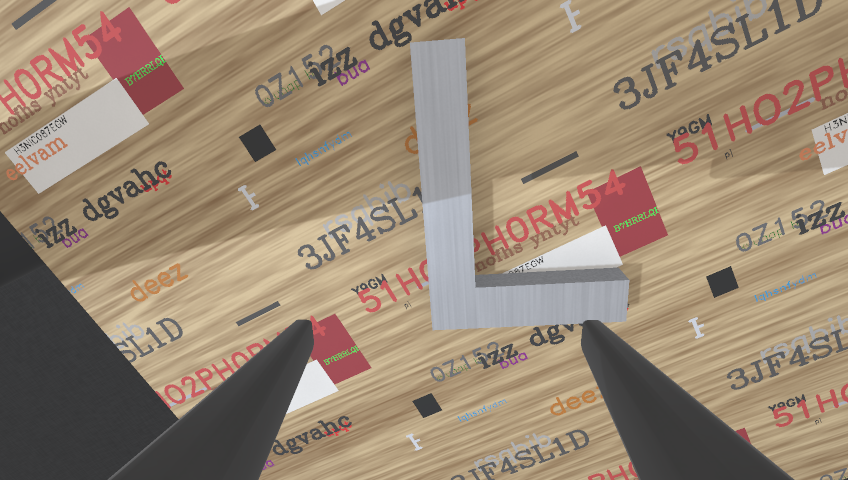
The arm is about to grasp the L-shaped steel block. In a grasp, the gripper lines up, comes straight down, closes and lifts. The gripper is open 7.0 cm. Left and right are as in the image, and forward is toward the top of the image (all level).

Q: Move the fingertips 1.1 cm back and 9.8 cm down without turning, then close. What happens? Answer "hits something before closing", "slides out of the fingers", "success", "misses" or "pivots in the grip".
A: success

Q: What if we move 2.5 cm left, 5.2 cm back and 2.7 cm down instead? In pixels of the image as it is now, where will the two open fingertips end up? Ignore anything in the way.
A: [275, 418] and [472, 420]

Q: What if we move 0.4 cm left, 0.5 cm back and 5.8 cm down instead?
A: [343, 263] and [528, 262]
